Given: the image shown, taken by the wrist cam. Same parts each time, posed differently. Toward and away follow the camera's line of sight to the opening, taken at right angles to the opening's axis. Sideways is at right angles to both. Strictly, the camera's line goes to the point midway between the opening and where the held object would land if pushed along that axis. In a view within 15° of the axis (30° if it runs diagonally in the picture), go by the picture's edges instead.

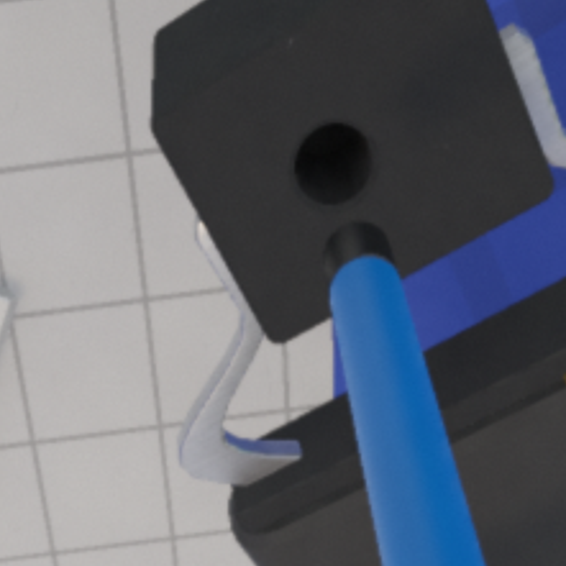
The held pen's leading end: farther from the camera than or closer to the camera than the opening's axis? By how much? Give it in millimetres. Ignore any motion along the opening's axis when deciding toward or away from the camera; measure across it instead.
0 mm
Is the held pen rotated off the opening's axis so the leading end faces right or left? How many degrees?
0 degrees

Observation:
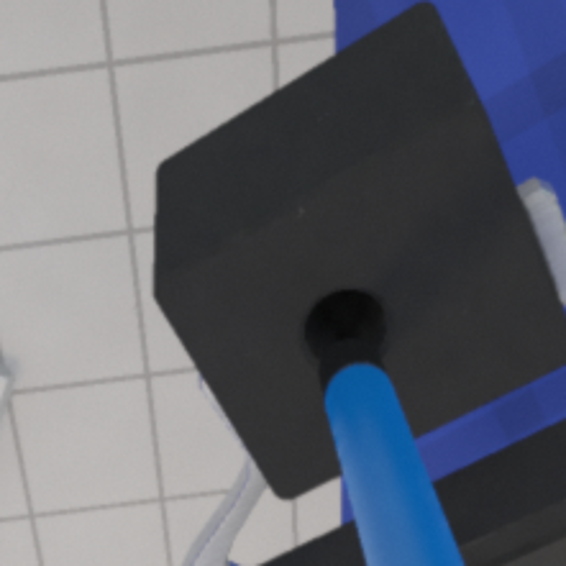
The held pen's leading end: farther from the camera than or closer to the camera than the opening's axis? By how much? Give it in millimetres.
Farther, 2 mm
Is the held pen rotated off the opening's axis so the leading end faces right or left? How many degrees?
Left, 2 degrees

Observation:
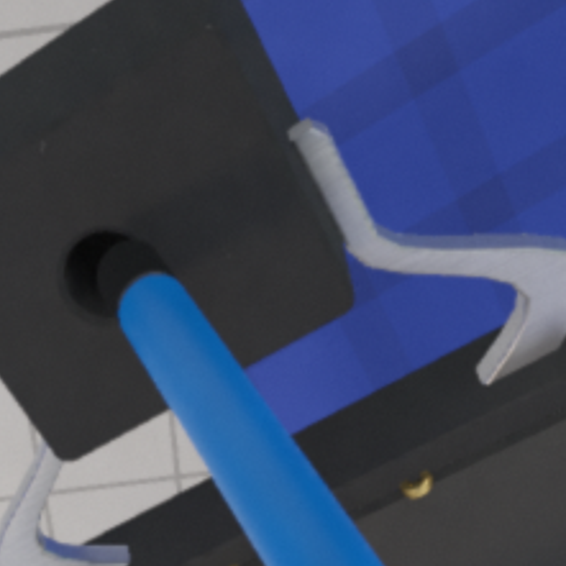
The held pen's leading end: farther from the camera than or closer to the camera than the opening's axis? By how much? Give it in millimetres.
Closer, 3 mm
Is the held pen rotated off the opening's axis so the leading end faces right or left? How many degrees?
Left, 16 degrees

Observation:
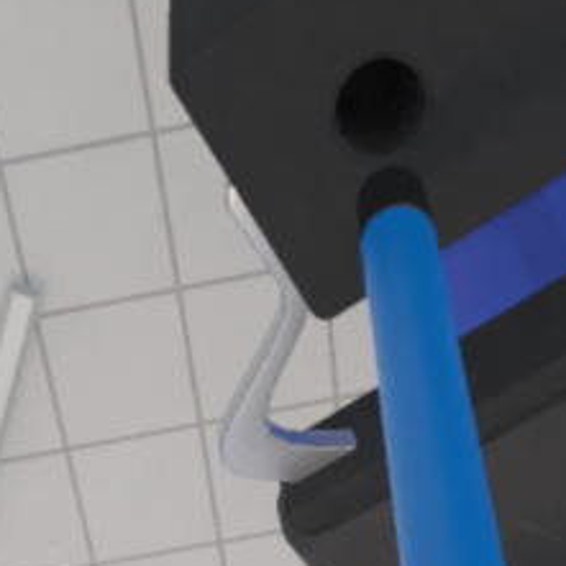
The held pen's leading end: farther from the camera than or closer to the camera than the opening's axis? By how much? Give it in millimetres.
Farther, 7 mm
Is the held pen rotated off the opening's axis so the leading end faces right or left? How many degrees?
Right, 3 degrees

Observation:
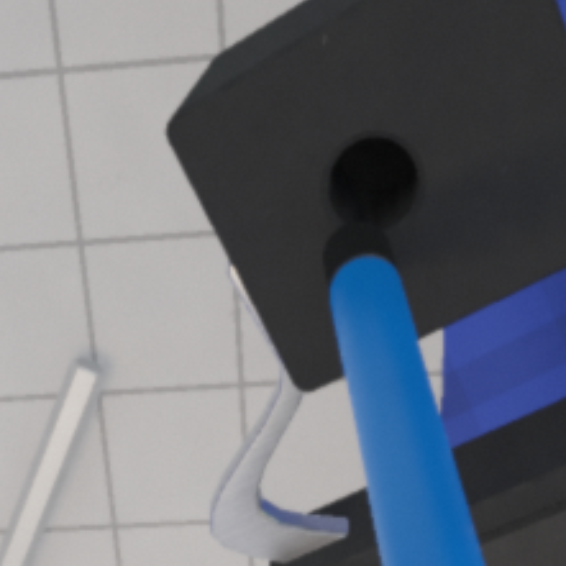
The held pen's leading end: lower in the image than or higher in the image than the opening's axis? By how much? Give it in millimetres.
Lower, 7 mm
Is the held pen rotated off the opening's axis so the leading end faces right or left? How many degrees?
Left, 9 degrees

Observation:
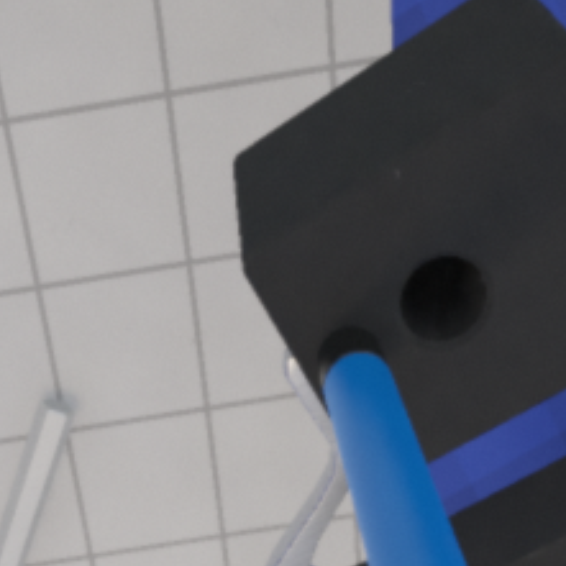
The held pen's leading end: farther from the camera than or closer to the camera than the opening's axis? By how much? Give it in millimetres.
Farther, 2 mm
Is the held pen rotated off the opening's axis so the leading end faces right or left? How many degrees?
Left, 2 degrees

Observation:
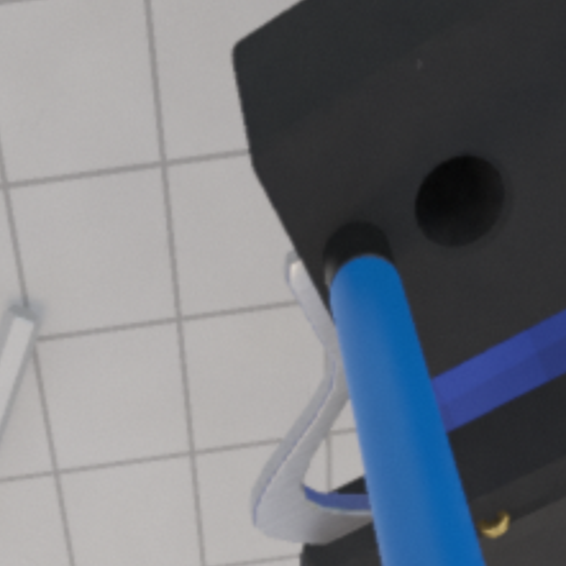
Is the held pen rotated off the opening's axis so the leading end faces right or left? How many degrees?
Right, 1 degree

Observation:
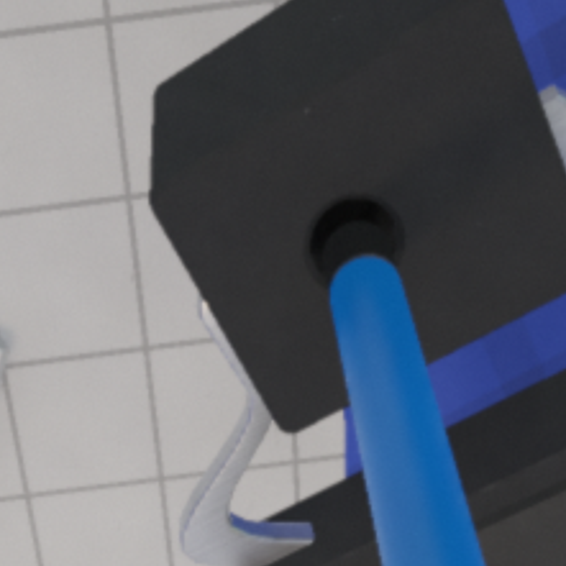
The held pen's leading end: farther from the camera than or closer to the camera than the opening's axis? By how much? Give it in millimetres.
0 mm
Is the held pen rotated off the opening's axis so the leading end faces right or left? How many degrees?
0 degrees
